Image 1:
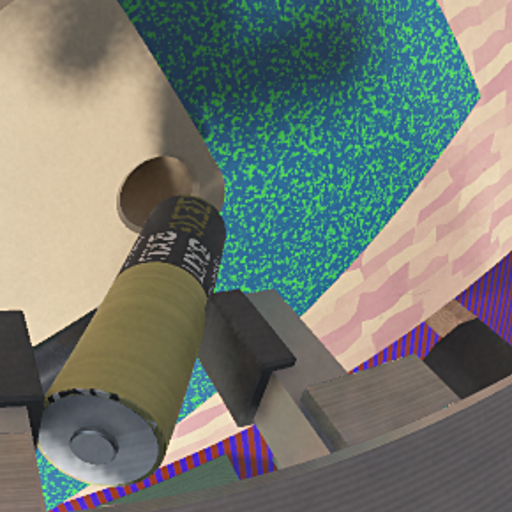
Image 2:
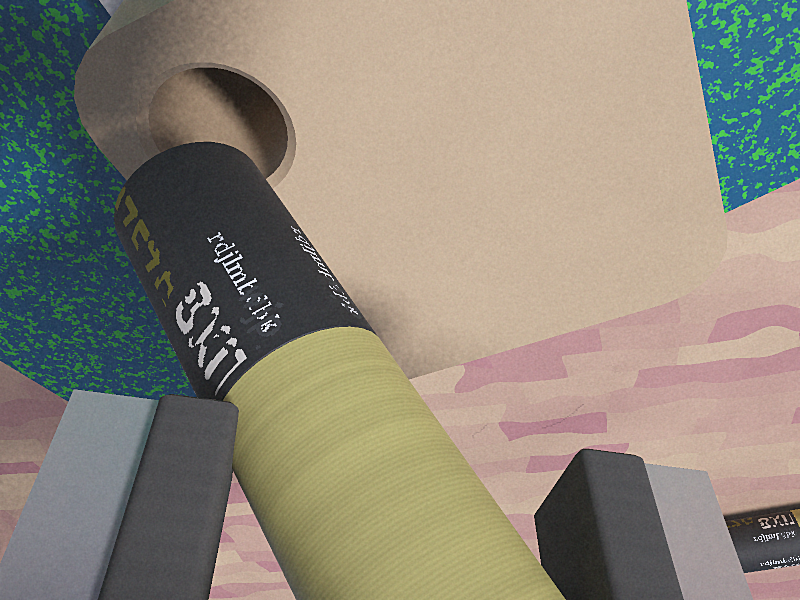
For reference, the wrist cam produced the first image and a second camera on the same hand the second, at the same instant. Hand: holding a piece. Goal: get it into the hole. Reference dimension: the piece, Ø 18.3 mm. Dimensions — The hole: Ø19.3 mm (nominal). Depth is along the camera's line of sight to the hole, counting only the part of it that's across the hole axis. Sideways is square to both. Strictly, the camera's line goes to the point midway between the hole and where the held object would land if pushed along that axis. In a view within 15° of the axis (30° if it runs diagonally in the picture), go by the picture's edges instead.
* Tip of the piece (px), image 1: x=185, y=233
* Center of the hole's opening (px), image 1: x=158, y=195
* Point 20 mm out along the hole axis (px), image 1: x=190, y=233
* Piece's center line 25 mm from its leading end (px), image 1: x=163, y=291
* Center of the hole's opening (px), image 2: x=217, y=137
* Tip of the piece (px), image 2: x=191, y=204
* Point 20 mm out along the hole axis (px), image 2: x=186, y=225
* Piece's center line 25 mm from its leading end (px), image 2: x=279, y=352
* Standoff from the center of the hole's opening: 17.4 mm
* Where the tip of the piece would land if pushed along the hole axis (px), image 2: x=217, y=129
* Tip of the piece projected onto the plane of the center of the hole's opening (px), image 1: x=158, y=199

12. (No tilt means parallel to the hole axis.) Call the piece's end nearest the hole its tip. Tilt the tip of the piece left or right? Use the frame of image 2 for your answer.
Right

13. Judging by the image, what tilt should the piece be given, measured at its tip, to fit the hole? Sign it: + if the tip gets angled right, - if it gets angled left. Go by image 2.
31°

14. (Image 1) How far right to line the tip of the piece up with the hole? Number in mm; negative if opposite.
0.8

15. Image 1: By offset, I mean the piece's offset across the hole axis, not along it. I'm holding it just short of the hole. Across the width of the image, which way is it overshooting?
To the left.
